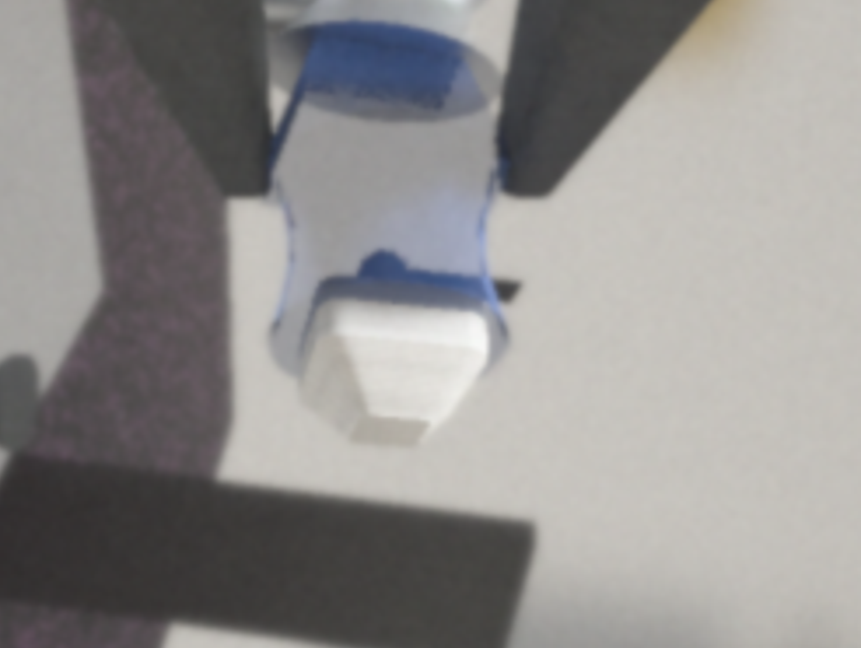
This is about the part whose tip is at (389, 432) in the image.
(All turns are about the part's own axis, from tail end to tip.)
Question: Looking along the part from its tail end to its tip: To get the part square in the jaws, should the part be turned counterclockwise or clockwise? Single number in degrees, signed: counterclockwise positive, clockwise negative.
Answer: -10

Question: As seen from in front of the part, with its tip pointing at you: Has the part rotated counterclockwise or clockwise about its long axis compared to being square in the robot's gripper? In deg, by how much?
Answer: Clockwise, 10°
